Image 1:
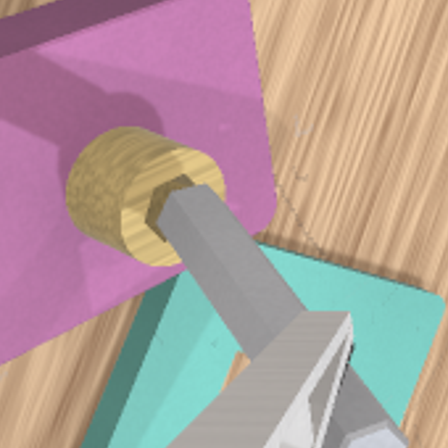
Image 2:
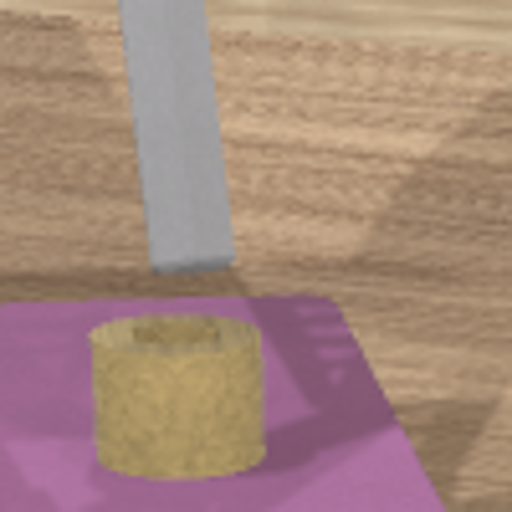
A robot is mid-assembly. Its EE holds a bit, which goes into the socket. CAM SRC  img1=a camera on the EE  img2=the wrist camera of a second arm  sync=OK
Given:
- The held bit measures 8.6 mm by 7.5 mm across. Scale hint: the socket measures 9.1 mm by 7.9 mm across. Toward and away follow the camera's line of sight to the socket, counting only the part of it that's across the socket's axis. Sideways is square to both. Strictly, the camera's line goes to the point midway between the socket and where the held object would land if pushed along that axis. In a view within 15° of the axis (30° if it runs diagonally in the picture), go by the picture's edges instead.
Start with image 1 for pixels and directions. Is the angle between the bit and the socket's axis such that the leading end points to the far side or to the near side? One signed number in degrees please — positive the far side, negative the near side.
12
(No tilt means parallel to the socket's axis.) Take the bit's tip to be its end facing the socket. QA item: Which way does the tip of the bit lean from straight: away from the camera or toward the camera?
The tip leans 12° away from the camera.
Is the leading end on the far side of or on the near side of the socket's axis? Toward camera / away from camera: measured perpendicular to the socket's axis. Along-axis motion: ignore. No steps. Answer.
Near side
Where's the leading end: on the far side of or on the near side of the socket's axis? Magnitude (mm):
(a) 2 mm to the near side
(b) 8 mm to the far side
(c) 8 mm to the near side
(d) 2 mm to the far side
a
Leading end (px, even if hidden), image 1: (190, 211)
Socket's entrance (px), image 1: (174, 207)
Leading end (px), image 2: (193, 269)
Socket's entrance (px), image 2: (176, 334)
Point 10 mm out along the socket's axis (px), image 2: (172, 224)
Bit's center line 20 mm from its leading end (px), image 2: (166, 45)
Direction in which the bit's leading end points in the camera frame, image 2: [0.11, 0.99, 0.10]
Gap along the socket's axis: 6 mm
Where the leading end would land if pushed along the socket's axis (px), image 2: (196, 329)
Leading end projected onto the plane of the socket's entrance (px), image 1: (162, 199)
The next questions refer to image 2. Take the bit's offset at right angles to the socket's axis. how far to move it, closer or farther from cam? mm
closer, 2 mm
